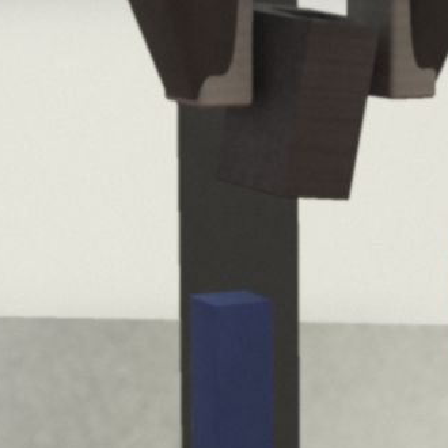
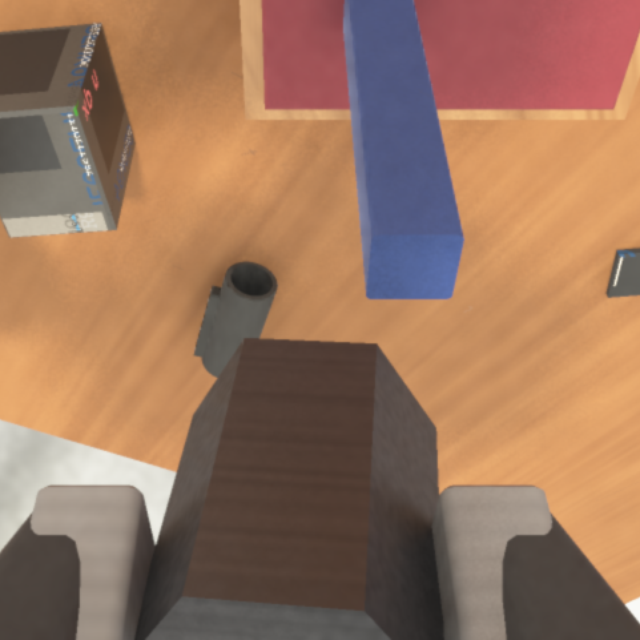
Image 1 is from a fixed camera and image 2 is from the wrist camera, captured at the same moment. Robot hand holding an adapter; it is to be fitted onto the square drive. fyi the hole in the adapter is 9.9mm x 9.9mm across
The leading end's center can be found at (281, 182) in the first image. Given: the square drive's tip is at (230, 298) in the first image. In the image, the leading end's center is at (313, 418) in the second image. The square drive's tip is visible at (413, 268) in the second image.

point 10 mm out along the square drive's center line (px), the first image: (229, 232)
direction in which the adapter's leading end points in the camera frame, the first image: [-0.14, 0.97, 0.20]
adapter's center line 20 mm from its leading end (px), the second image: (289, 606)
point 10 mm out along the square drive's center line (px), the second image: (423, 340)
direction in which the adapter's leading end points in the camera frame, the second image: [0.11, -0.62, 0.78]
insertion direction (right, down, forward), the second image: [0.00, -0.74, 0.68]
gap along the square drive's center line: 16.4 mm
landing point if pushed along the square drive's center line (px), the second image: (310, 295)
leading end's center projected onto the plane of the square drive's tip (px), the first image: (282, 288)
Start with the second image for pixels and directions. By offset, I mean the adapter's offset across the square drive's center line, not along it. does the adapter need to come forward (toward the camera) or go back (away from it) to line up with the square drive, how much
forward, 2.8 mm
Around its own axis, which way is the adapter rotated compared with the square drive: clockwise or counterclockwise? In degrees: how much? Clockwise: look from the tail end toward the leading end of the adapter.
counterclockwise, 3 degrees
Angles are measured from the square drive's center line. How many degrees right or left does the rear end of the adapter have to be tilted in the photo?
5° right.
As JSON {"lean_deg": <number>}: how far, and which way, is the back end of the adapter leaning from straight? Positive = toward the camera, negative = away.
{"lean_deg": 9}
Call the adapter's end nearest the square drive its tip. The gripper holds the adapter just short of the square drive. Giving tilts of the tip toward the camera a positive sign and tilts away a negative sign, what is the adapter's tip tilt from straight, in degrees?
-9°
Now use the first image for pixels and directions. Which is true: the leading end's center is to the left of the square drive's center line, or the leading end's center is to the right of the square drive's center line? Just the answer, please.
right
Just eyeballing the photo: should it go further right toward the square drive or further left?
It should go further left.
